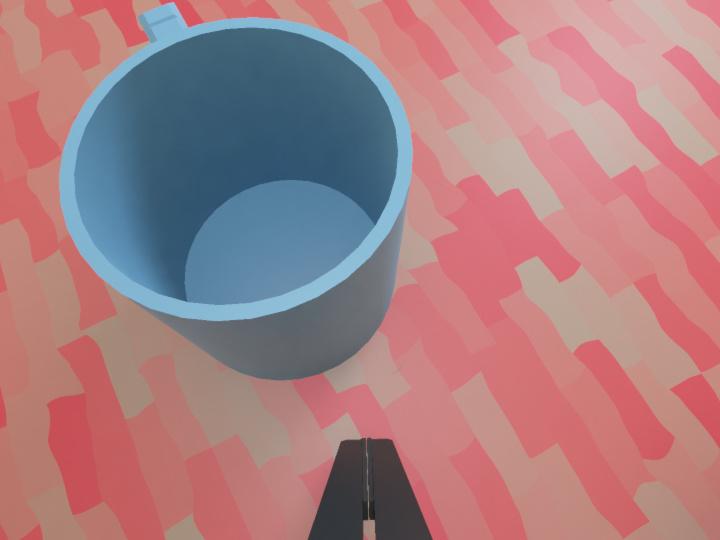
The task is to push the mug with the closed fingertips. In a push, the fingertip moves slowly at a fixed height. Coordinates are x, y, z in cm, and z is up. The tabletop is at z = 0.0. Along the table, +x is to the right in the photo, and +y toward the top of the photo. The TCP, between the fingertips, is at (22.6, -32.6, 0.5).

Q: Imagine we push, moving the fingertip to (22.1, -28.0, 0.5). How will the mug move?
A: It slides, and turns counterclockwise by about 10° (seen from above).

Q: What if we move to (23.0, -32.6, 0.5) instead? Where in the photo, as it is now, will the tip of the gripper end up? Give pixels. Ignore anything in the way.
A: (379, 446)
